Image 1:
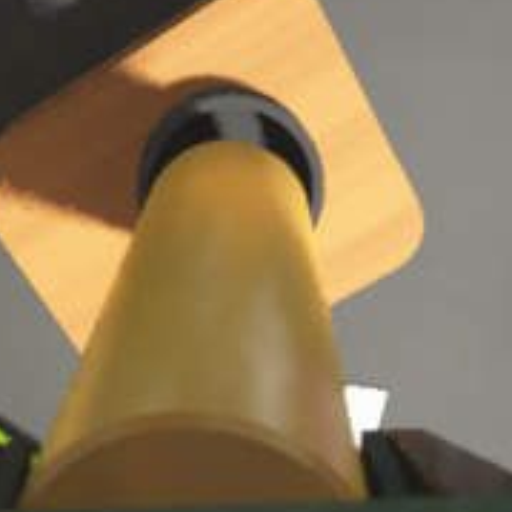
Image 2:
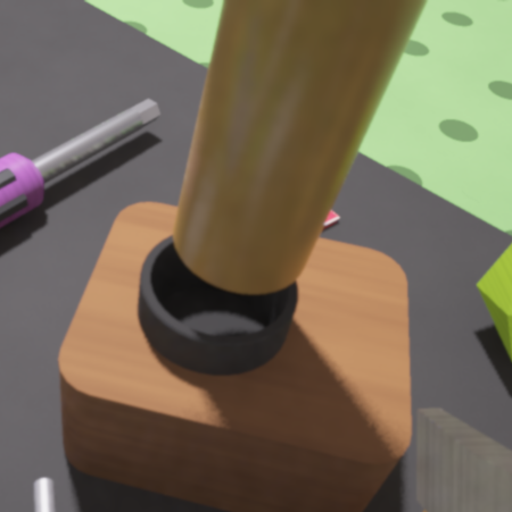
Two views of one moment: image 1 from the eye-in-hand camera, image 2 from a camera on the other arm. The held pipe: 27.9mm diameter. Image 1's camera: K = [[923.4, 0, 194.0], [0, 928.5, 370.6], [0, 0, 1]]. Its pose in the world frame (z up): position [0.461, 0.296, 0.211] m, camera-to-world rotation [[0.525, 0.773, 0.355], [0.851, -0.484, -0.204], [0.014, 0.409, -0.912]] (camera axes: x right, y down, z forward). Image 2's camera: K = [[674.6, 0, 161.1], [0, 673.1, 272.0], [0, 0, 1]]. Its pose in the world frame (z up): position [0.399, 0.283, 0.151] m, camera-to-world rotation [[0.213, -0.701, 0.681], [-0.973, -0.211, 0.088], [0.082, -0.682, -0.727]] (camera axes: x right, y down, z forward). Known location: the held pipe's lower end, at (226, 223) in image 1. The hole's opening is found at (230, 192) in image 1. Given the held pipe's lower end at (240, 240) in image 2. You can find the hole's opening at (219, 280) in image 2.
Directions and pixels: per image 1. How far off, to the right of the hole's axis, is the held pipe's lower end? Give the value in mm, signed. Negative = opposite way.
-1.2

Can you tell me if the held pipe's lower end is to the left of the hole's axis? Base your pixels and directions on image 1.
yes

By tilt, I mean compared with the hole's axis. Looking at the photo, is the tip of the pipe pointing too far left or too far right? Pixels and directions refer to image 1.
It's pointing too far right.

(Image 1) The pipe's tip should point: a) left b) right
a

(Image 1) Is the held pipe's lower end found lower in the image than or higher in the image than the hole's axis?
lower
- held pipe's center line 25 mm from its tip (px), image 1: (222, 269)
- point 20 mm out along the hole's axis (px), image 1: (237, 222)
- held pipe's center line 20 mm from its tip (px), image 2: (265, 165)
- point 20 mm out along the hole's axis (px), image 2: (234, 210)
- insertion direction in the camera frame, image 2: [-0.08, 0.68, 0.73]
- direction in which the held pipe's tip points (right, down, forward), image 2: [-0.14, 0.64, 0.75]
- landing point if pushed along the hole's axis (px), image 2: (231, 278)
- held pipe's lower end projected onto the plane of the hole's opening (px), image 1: (223, 206)

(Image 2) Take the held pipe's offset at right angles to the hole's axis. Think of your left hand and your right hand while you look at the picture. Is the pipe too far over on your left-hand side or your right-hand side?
It's too far over on the right-hand side.

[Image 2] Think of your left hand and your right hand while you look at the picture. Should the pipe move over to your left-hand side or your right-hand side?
It should move over to the left-hand side.

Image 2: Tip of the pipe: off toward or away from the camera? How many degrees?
Away, 2°
